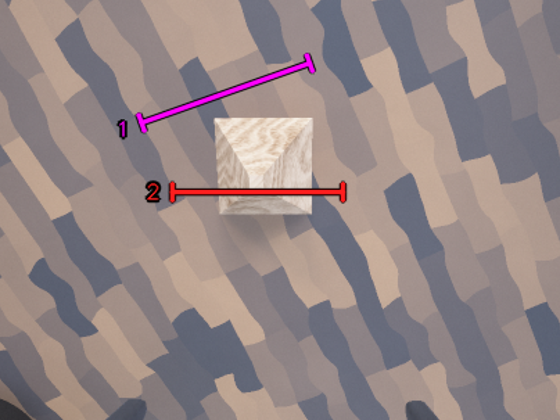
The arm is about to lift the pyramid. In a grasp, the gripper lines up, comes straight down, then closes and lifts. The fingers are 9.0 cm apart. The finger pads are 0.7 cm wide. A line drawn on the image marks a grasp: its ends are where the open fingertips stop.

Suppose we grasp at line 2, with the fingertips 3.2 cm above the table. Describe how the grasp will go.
It's held firmly, and lifts cleanly.
